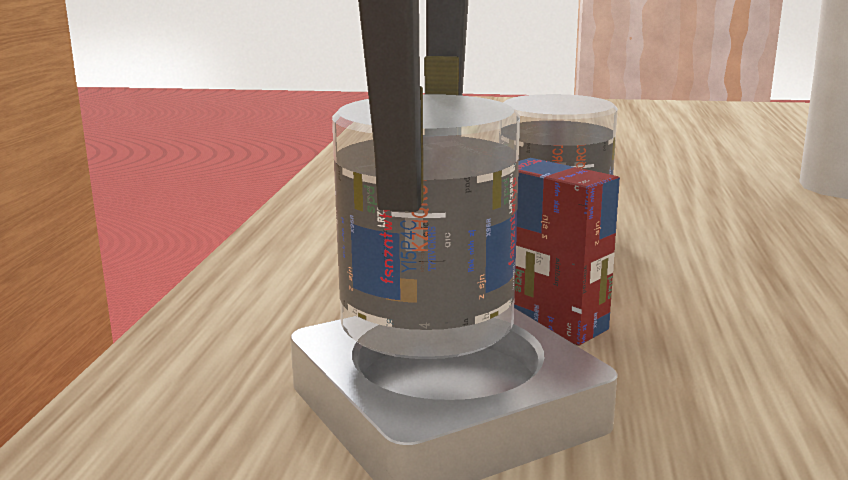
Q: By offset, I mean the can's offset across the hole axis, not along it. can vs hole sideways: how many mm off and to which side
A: 7.5 mm, left
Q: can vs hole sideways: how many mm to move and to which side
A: 7.5 mm, right
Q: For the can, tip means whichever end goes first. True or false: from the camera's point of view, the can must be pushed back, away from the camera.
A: False
